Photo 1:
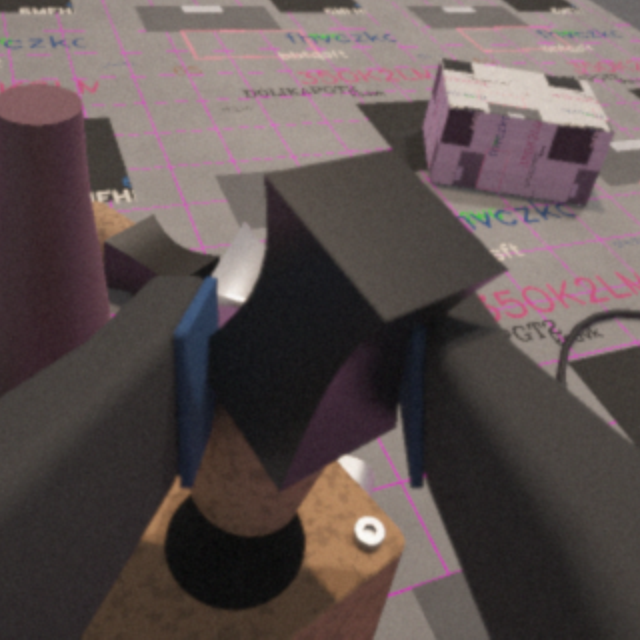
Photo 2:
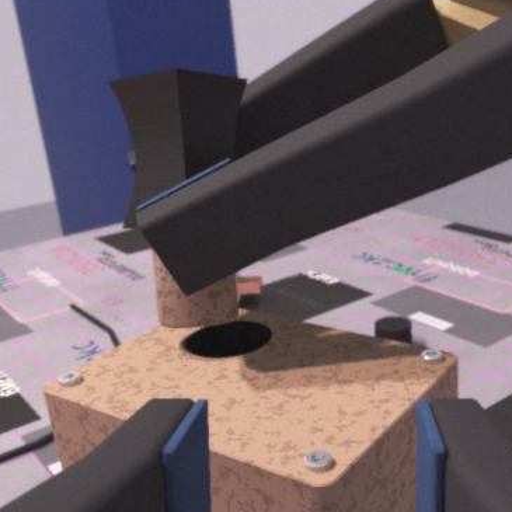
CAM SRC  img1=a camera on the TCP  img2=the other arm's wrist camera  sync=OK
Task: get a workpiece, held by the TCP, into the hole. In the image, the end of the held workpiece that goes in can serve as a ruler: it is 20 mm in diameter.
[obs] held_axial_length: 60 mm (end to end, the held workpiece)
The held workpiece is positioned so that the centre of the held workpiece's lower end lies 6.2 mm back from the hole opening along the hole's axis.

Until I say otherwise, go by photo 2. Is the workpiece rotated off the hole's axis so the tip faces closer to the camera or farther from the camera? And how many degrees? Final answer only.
Closer, 12.8°
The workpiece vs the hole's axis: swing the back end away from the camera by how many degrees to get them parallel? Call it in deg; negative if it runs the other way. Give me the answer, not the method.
-12.8
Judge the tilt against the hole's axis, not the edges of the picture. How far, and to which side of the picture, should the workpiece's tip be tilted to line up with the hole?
3.3° to the right
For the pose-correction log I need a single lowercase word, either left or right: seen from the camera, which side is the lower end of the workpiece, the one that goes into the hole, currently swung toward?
left
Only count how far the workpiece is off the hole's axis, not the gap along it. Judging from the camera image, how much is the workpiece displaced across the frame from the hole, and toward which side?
6.8 mm toward the left
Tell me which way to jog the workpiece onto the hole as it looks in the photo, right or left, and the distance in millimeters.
Right, 6.8 millimeters
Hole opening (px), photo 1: (236, 539)
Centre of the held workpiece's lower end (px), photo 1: (244, 478)
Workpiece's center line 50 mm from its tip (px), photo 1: (359, 274)
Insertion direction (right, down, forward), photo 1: [-0.16, 0.84, 0.52]
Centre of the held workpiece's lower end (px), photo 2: (199, 320)
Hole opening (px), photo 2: (228, 338)
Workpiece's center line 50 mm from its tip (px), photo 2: (182, 120)
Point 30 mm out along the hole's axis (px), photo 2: (214, 227)
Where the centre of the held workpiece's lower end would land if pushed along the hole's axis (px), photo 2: (202, 342)
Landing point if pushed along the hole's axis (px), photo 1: (241, 502)
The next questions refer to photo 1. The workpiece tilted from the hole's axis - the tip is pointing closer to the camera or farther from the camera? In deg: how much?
Farther, 4.0°
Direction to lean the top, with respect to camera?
Away from the camera.
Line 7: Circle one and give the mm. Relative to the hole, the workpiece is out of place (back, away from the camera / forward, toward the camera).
Back, away from the camera, 6.8 mm
